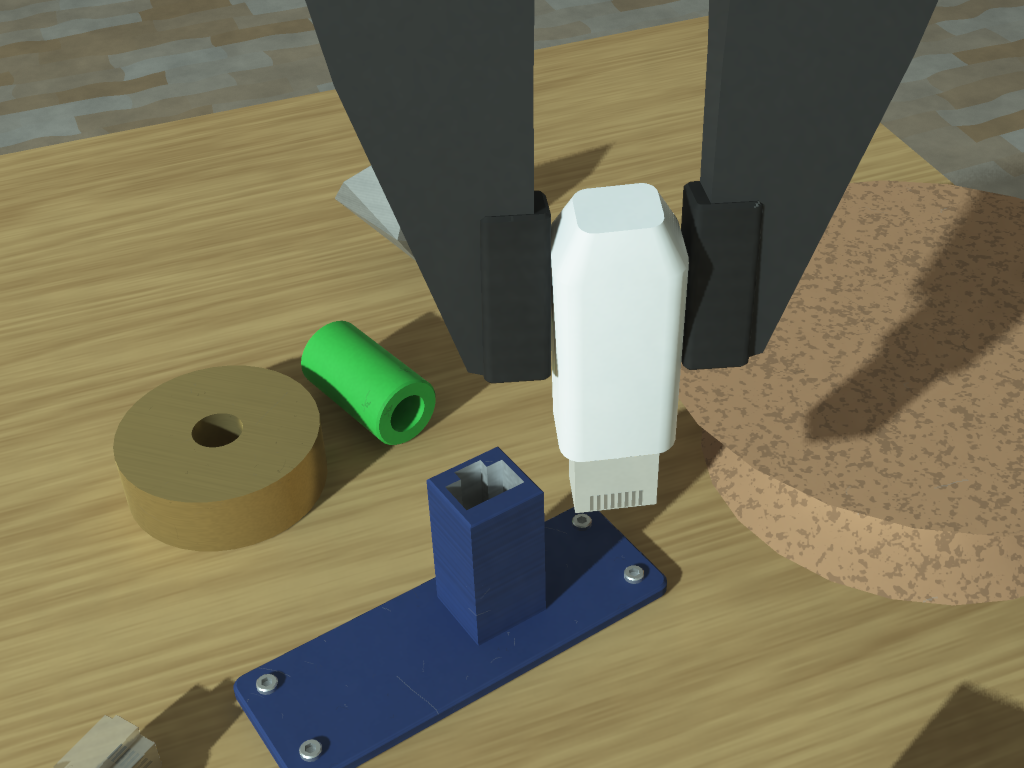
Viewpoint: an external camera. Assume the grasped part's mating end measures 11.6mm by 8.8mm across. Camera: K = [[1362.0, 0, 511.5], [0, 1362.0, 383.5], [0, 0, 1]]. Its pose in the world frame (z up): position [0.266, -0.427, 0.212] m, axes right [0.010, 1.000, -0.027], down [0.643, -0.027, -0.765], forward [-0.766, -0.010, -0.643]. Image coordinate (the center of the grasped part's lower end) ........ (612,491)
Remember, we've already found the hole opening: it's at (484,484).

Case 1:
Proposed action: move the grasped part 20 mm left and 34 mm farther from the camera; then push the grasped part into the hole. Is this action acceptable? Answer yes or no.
No. Swing the grasped part's tail end 9° farther from the camera, pivoting on its tip. Turn it 28° counterclockwise, as seen from its tail end. Then make that move, and guide it straight in.
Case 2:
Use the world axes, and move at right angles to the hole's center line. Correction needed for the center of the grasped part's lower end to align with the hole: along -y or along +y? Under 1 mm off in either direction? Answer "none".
-y
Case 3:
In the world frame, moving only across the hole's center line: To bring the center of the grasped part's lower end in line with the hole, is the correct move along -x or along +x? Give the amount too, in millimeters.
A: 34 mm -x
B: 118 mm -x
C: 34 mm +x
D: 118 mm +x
A
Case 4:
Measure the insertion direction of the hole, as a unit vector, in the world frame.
[0.00, 0.00, -1.00]
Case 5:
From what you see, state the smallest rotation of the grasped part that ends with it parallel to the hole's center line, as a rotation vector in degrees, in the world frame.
[-1, -9, 0]
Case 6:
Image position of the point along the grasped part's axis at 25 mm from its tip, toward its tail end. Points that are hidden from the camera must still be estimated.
(614,377)
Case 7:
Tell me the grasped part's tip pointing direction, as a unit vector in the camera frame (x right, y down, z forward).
[0.04, 0.65, 0.76]
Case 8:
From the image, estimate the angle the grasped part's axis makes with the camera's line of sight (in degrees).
36
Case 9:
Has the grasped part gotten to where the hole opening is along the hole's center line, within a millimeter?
No
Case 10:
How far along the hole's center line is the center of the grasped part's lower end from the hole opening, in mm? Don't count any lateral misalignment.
32 mm
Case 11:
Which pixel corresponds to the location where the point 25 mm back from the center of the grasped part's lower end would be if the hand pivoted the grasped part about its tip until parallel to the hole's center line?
(616,355)
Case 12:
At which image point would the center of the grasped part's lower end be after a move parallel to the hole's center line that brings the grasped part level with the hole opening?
(608,632)
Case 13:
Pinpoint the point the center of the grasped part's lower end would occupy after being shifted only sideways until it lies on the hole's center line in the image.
(476,345)
